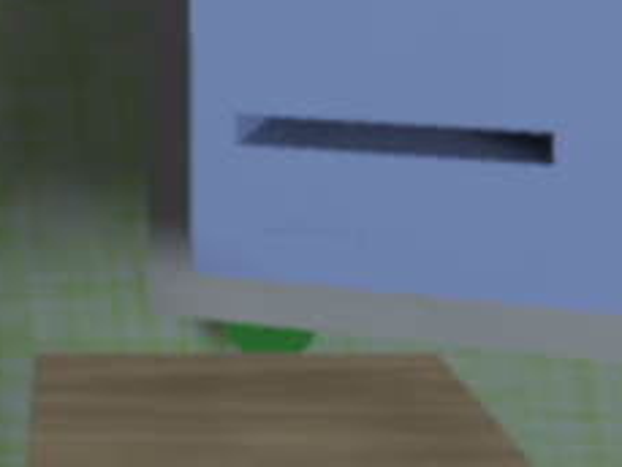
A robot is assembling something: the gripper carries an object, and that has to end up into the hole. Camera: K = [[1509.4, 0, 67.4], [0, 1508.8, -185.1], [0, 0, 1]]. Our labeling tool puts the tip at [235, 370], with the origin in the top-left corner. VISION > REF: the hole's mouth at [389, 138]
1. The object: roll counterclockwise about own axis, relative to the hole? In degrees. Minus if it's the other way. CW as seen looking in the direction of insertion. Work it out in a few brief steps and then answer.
Across its tip, its midline runs from [33, 370] to [437, 370]
Matched to the hole, that would run from [33, 369] to [437, 370]
So it's rolled about 0°
=> 0

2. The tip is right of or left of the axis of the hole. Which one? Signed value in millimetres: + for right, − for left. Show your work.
Tip at [235, 370], hole at [389, 138]
Gap along the axis ≈ 50.4 mm
Pushed straight in, it lands at [329, 241]
Its miss has a component of 59.8 px left
Scale that way ≈ 7.86 px/mm
Offset = 59.8 / 7.86 = 7.6 mm
=> -7.6

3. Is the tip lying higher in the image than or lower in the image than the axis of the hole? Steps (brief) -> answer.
Tip at [235, 370], hole at [389, 138]
Gap along the axis ≈ 50.4 mm
Pushed straight in, it lands at [329, 241]
Its miss has a component of 107.1 px down in the image
Scale that way ≈ 7.82 px/mm
Offset = 107.1 / 7.82 = 13.7 mm
=> lower

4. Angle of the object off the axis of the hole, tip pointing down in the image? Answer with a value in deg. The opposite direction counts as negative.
3
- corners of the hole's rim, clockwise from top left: [234, 113], [554, 132], [554, 165], [234, 144]
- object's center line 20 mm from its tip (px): [262, 439]
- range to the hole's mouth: 20.1 cm
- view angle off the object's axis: 17°
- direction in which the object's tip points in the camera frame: [0.00, 0.07, 1.00]
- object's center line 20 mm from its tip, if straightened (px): [179, 447]
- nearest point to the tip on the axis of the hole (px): [312, 236]
